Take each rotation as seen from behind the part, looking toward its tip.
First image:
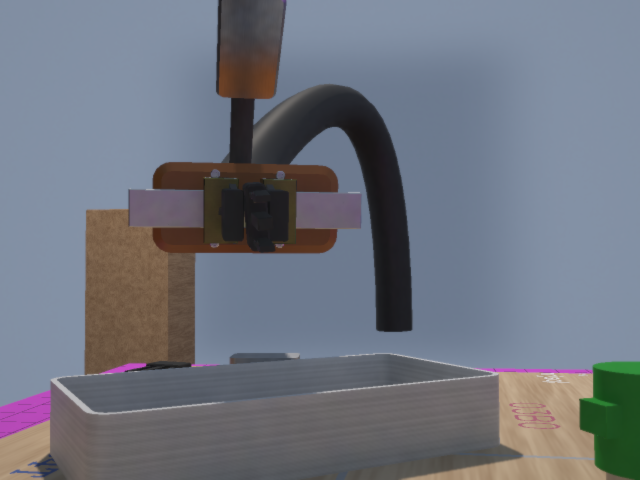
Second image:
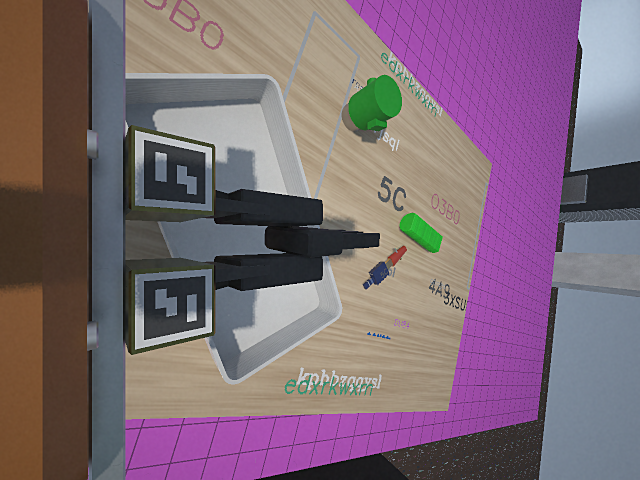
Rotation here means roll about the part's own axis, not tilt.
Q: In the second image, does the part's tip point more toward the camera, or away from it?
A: away
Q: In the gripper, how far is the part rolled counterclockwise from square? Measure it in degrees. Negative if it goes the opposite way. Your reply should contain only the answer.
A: -6
